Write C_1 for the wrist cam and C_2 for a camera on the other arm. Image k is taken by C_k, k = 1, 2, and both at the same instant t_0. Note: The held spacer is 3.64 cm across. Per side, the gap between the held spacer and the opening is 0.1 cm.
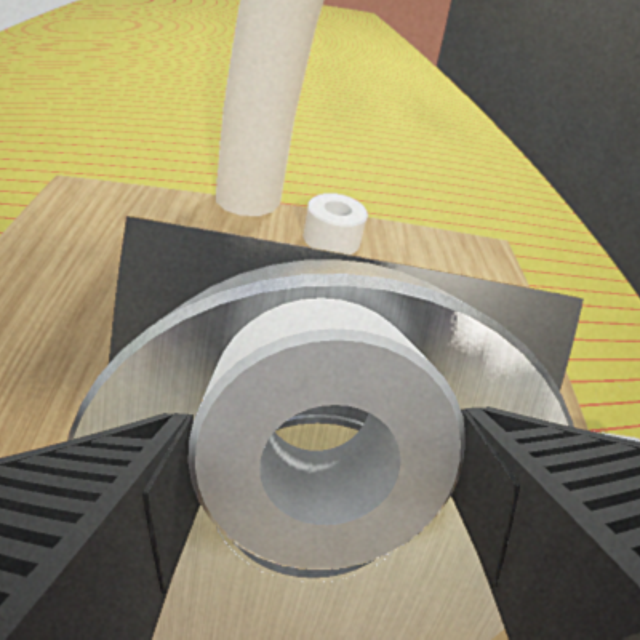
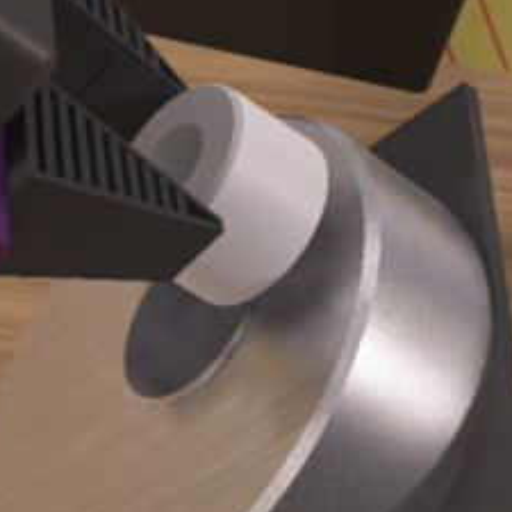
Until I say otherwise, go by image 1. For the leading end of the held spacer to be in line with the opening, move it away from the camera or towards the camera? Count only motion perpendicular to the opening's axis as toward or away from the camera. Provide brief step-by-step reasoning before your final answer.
Image 1: leading end at [318, 404], opening at [315, 509]
Image 2: leading end at [256, 220], opening at [187, 312]
Let g be the gap along the axis, d the offset away from image 1's camera, and s the offset to the right in image 1
s ≈ 1.1 mm
In image 1 it looks -17.8 mm out along the axis: 0.56 g + 0.83 d - 0.01 s = -17.8
In image 2 it looks -1.4 mm out along the axis: 0.87 g + 0.23 d - 0.44 s = -1.4
Solving: g = 5.6 mm, d = -25.2 mm
So: away

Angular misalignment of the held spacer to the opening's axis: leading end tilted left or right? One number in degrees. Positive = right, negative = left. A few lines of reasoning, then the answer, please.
Leading end at [318, 404]
20 mm back along its center line: [329, 459]
If it were straight, that would be at [321, 459]
The difference has a component of 8.0 px right
At about 7.67 px/mm, that's 8.0 / 7.67 = 1.0 mm
Its back end leans asin(1.0 / 20) = 3° that way, so its leading end points left
So: -3

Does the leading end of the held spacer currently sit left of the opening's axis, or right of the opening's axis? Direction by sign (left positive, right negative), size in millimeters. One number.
-1.1
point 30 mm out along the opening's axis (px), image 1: [316, 616]
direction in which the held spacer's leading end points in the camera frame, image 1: [0.01, -0.08, 1.00]
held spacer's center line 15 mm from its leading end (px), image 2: [199, 183]
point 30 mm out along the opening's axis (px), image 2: [73, 238]
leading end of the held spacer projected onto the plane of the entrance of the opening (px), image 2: [277, 234]
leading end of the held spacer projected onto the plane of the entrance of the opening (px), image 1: [317, 392]
